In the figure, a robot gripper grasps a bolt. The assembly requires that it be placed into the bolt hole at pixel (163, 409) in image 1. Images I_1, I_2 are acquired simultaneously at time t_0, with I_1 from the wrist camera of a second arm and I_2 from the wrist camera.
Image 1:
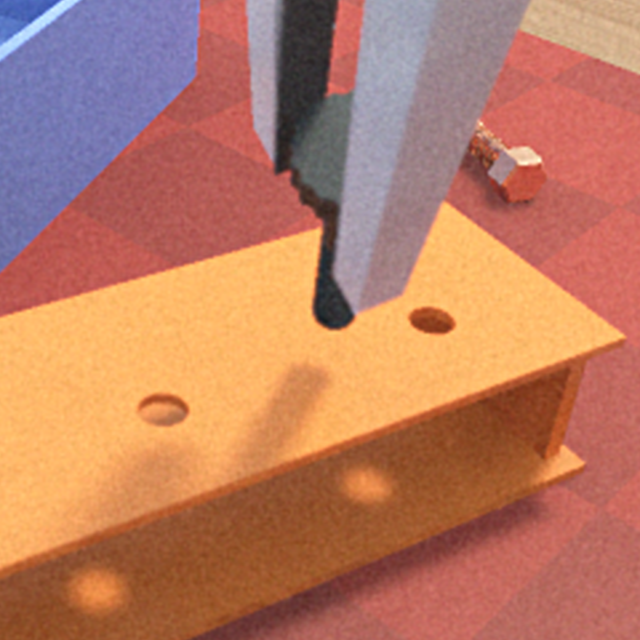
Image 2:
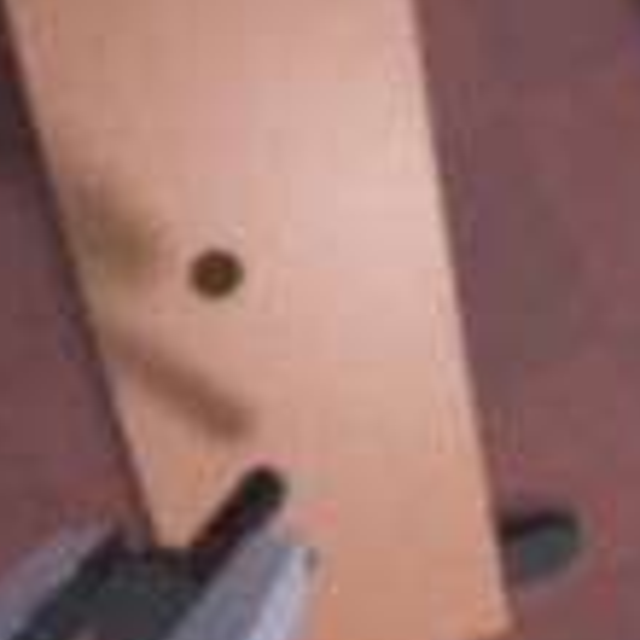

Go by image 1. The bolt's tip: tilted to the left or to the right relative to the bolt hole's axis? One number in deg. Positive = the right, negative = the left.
1
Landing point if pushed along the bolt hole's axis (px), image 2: [255, 451]
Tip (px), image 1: [334, 310]
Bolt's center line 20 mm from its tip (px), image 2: [212, 556]
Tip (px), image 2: [265, 487]
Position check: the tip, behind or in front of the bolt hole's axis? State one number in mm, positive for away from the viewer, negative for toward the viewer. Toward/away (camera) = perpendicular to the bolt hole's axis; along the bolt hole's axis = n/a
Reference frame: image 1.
13.5
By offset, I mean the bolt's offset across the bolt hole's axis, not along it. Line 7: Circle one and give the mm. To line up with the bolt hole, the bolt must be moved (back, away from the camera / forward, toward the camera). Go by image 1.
Forward, toward the camera, 13.5 mm
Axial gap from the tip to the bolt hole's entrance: 7.8 mm
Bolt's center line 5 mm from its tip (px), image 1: [337, 293]
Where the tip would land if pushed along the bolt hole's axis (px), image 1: [327, 359]
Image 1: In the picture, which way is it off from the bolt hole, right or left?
right
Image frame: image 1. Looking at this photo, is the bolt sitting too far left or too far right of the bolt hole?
It's sitting too far right.
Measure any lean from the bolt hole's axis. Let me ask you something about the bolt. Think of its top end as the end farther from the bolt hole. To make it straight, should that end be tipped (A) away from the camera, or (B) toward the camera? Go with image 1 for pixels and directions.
A
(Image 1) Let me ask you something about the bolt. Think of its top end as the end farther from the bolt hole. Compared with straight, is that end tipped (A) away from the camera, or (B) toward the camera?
B
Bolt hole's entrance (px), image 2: [216, 274]
